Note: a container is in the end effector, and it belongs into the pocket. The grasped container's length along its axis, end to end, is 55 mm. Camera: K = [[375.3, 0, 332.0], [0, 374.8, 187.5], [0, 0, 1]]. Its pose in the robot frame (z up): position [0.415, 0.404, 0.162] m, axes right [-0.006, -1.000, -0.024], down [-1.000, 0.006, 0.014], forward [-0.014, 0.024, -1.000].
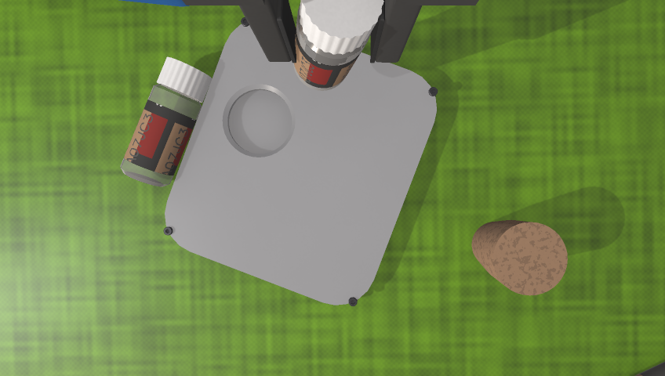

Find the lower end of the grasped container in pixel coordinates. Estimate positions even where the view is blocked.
x=320, y=64
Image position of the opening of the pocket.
x=258, y=120
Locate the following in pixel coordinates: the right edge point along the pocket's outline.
x=291, y=120
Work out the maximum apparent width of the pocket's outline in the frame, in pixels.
65
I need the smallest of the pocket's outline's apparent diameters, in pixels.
64
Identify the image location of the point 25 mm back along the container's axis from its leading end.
x=328, y=40
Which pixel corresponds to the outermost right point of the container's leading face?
x=343, y=65
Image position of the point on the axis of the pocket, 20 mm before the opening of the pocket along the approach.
x=247, y=112
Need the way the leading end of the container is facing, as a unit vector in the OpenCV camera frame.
[-0.13, -0.02, 0.99]
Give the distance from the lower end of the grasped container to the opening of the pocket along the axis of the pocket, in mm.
22.4
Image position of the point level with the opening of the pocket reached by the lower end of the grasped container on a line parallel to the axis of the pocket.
x=323, y=79
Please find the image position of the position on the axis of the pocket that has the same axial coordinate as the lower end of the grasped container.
x=246, y=111
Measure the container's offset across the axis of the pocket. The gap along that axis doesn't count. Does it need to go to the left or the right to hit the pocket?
left
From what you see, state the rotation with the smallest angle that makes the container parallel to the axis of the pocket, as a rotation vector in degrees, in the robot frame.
[-9, 0, 0]
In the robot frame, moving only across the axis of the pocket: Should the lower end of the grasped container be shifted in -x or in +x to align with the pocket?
-x
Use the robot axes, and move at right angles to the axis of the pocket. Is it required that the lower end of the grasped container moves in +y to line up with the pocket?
Yes
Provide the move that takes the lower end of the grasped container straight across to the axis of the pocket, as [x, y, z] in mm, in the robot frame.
[-18.3, 29.7, 0.0]
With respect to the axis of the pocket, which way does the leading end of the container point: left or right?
Left
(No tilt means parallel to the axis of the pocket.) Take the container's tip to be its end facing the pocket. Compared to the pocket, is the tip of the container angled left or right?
Left.
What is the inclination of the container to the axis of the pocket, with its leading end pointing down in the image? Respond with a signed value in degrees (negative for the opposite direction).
0
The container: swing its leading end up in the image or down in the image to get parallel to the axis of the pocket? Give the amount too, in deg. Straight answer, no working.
0°
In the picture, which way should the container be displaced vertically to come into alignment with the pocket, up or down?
Down
